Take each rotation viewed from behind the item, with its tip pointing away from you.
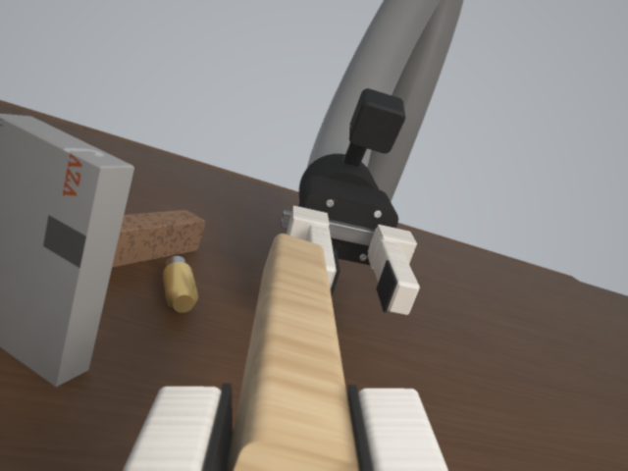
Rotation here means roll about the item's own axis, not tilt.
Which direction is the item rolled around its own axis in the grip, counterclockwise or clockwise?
Clockwise
